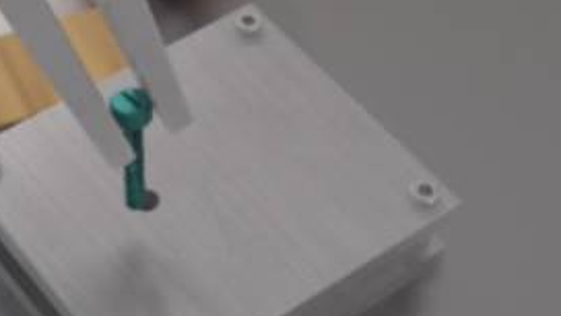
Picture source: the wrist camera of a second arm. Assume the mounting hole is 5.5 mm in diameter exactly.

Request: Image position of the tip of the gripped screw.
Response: [135, 203]
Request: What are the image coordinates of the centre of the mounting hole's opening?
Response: [145, 200]
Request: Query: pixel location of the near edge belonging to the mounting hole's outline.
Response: [145, 211]
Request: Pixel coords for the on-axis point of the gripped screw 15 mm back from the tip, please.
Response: [132, 143]
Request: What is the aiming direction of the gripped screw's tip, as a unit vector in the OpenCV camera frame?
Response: [0.04, 0.67, 0.74]
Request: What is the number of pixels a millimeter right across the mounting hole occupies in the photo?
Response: 5.1
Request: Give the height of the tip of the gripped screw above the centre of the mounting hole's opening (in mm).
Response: 8
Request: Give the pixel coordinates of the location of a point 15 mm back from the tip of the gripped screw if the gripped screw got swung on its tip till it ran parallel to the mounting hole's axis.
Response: [137, 152]
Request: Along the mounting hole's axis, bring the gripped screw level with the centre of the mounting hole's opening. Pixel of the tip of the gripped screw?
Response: [134, 228]
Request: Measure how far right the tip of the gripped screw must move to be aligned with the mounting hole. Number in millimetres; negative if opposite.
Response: 2
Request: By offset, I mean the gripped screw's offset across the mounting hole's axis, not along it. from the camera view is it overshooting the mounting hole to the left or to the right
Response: to the left
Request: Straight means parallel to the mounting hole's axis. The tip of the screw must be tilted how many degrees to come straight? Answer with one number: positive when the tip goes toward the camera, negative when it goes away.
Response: -8.2°
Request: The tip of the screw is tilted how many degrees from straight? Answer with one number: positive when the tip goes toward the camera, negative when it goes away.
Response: +8.2°
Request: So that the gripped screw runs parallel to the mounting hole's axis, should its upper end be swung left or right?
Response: right
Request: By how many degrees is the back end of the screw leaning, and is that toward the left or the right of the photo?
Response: 3.3°, toward the left.
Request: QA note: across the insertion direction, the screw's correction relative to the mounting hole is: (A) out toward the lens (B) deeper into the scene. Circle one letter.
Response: B
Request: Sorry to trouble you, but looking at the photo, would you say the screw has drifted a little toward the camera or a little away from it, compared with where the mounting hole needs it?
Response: toward
